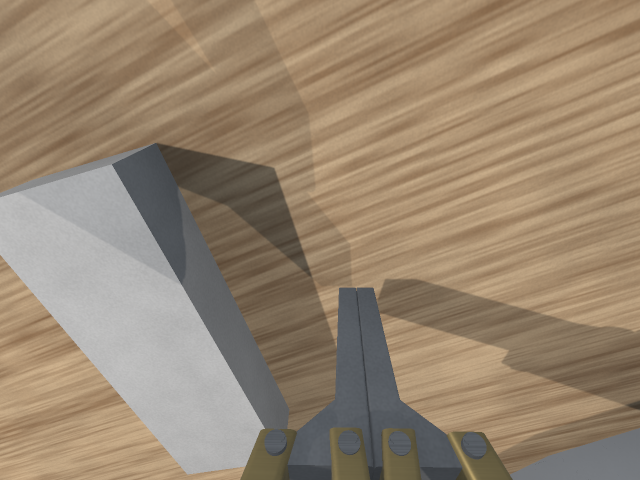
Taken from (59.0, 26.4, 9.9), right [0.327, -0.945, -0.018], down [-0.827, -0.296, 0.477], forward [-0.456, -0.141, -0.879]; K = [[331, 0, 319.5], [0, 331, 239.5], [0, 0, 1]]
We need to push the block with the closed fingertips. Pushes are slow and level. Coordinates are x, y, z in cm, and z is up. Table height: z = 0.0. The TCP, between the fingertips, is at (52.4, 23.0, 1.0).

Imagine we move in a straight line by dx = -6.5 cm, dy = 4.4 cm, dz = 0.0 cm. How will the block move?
It slides, and turns clockwise by about 30° (seen from above).

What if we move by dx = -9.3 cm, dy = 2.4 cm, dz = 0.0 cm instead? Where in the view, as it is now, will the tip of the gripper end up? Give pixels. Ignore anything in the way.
(231, 440)

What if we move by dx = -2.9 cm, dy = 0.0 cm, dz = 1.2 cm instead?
(326, 388)
